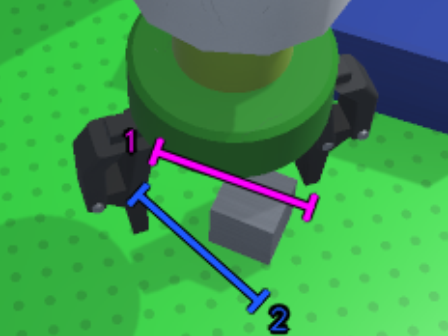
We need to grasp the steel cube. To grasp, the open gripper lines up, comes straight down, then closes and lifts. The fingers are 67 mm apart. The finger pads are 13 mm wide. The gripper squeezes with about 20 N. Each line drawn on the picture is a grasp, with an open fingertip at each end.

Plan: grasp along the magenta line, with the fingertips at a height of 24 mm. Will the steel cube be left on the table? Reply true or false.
false
